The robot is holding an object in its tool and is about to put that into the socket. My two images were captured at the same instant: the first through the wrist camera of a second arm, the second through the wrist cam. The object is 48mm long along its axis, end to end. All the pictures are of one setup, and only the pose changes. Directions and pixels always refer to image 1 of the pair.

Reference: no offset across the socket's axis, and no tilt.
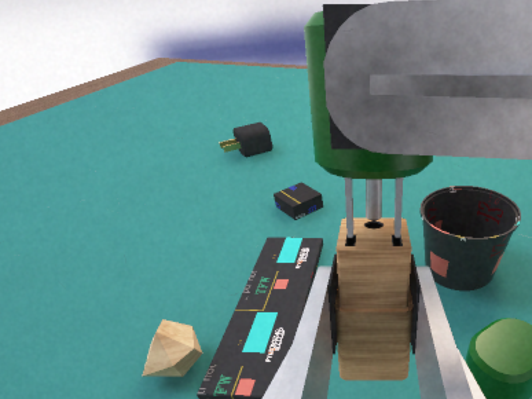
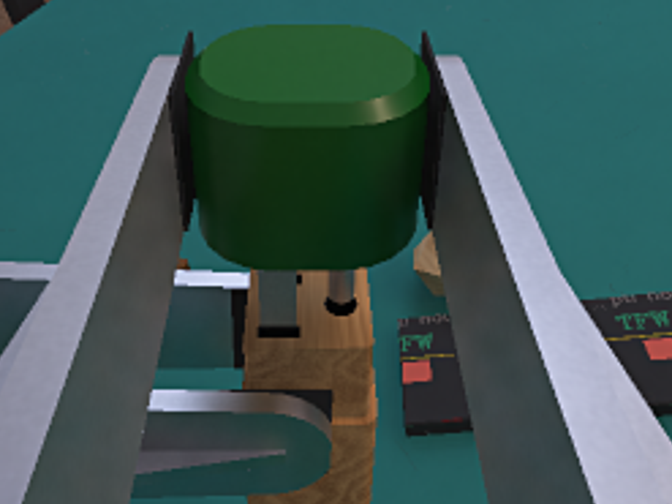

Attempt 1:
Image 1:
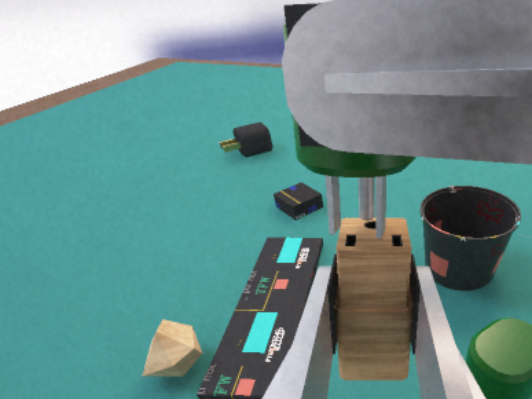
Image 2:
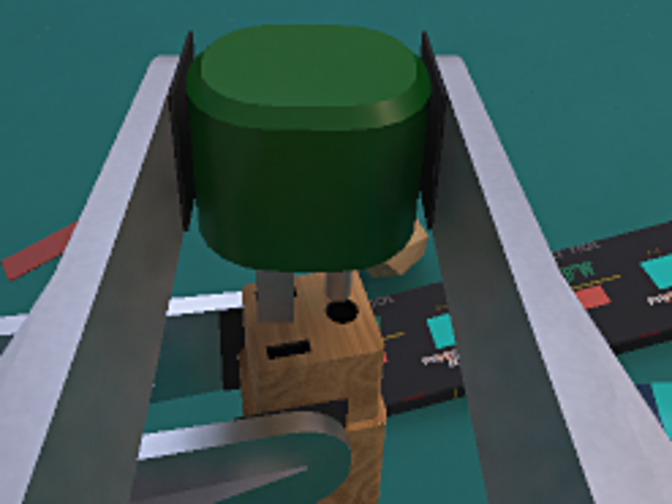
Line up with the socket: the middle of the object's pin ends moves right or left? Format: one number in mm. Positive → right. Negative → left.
+3.3
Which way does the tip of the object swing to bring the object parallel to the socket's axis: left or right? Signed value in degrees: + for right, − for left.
0
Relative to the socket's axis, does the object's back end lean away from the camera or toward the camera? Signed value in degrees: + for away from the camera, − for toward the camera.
+1
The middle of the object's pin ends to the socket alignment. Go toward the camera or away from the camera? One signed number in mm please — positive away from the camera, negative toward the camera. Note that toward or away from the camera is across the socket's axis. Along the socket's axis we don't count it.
+0.1
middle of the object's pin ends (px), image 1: (362, 225)

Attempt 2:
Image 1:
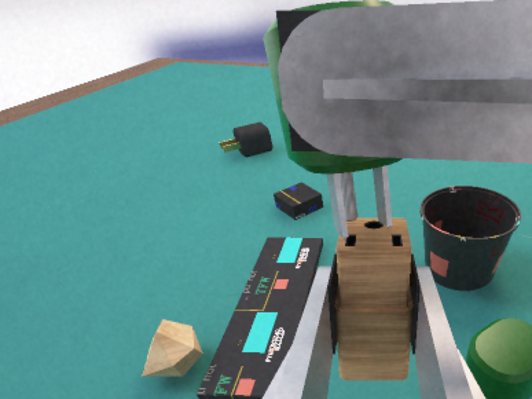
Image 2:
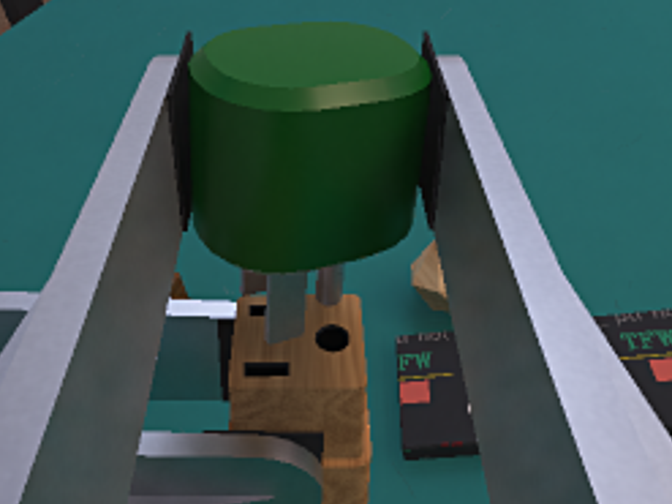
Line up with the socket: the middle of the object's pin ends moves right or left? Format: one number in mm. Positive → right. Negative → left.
+4.7
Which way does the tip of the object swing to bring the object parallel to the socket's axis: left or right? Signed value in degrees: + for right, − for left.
-6
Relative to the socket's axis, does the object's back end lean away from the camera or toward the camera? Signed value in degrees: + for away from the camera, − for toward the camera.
+3
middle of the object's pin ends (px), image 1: (357, 224)

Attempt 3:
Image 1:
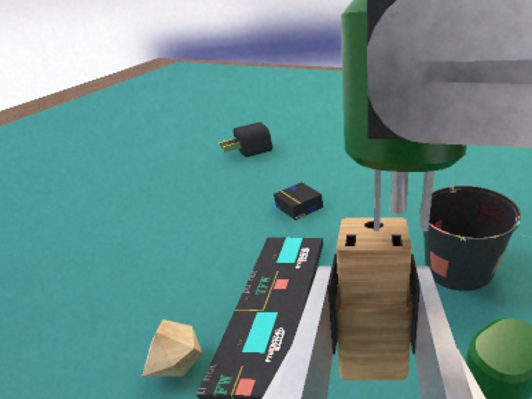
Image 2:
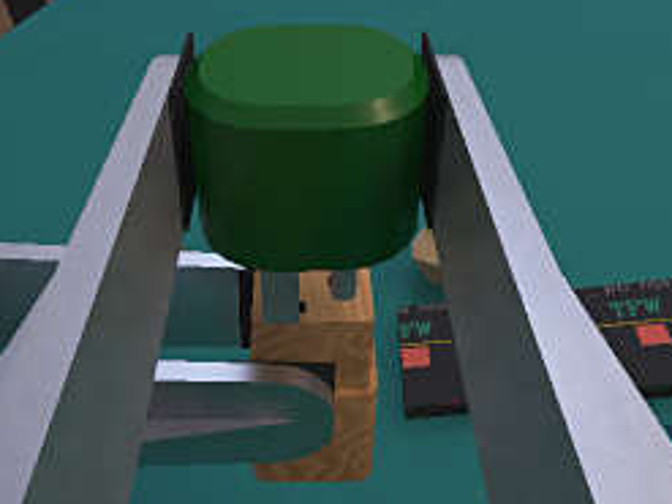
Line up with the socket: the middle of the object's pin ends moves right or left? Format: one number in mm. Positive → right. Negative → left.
-7.1
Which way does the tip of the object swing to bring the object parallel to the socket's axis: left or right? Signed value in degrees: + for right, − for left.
+1
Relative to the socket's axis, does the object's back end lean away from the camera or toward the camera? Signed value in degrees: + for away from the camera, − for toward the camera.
-1
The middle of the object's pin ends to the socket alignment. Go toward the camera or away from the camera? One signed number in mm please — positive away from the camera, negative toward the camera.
0.0
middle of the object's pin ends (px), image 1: (399, 219)
